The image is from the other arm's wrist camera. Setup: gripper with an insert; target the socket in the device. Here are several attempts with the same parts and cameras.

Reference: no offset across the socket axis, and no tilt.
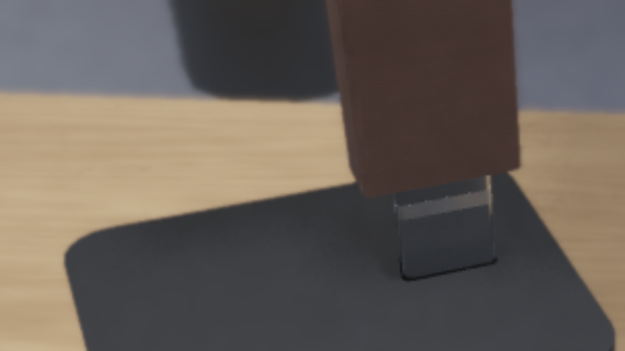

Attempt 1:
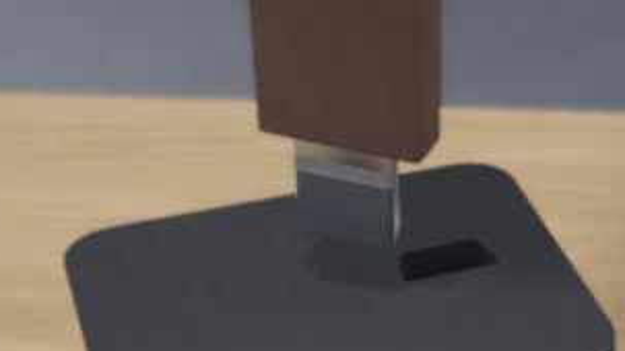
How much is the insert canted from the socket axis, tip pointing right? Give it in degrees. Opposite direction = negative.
-5

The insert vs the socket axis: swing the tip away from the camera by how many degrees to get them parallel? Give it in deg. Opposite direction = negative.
+1
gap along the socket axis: 6.5 mm

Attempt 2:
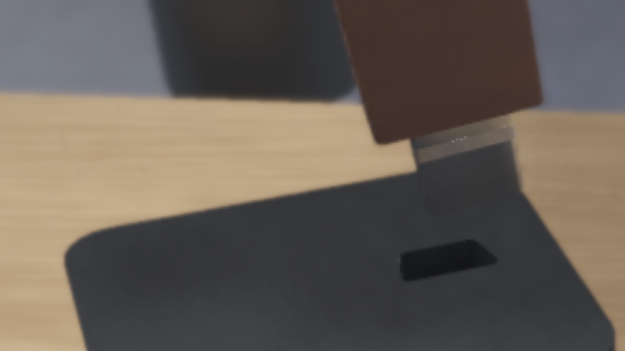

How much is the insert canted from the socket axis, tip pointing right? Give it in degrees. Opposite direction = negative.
+6

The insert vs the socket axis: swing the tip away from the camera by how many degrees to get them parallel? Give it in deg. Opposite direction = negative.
-11
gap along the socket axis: 11.5 mm

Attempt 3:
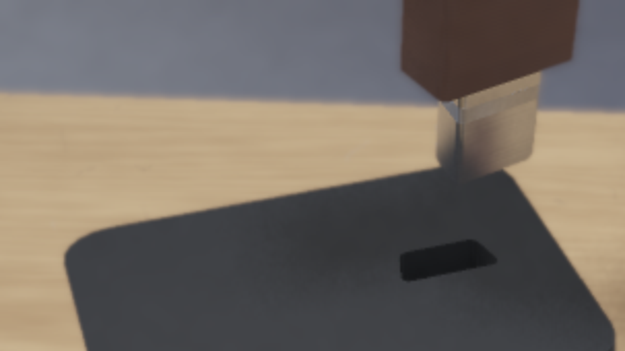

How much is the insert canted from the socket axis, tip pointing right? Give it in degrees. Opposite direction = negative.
-8

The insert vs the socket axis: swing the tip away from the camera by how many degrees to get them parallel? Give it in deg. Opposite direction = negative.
-5
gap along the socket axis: 14.2 mm

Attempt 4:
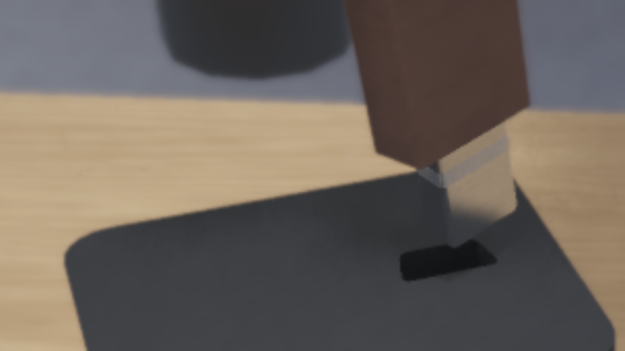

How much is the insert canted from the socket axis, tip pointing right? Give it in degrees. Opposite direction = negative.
+4

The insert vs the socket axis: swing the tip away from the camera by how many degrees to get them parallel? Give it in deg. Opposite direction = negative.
+1
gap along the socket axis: 4.4 mm
